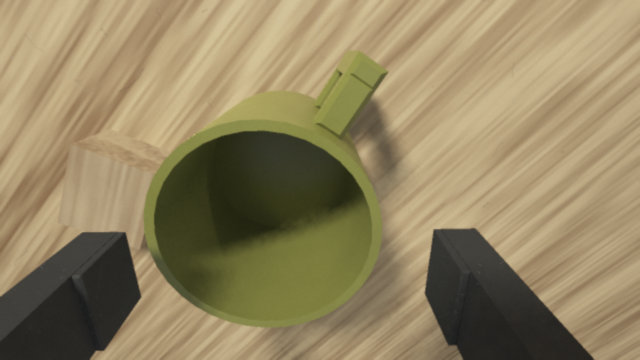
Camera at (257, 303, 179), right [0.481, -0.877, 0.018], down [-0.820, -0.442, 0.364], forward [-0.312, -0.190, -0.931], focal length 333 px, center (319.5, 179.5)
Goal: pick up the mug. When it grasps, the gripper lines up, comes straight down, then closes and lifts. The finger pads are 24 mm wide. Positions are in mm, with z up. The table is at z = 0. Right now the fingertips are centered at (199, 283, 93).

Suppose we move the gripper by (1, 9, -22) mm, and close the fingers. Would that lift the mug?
Yes.

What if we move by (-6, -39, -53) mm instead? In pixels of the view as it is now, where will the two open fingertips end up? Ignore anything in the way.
(264, 240) and (450, 238)

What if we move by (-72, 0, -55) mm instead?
(144, 304) and (315, 301)

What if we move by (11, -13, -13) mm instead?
(200, 233) and (465, 230)

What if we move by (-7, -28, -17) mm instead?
(224, 281) and (462, 278)
